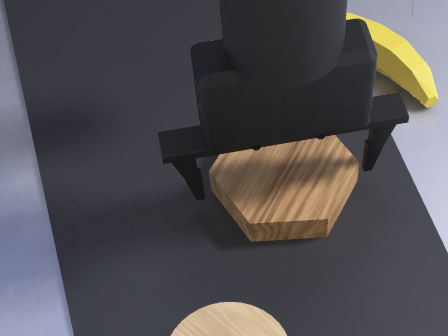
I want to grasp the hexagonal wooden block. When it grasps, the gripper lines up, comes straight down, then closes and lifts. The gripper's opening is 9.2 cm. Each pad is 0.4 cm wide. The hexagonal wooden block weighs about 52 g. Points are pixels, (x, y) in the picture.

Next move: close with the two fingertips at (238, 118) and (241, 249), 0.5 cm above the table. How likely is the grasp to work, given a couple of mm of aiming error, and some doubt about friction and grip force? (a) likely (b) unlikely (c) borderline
b
